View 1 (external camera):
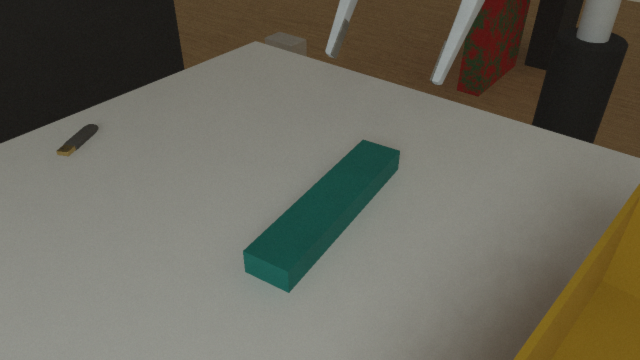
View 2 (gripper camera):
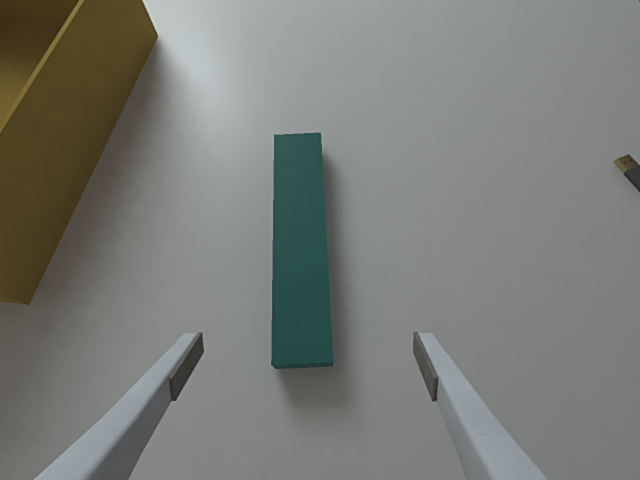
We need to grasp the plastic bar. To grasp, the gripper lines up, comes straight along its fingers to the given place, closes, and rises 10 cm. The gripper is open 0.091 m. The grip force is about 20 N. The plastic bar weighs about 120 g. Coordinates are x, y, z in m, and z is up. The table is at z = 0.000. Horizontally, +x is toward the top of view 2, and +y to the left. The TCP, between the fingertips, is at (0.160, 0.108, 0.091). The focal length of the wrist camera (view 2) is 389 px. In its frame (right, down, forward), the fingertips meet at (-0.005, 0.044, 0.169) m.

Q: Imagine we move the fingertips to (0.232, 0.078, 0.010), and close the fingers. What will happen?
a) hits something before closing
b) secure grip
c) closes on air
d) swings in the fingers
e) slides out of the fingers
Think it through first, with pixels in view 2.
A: Open fingertips: (294, 259) and (424, 258)
Their height above the table: 0.010 m
Way in: a finger hits the plastic bar at (291, 273).
Answer: a
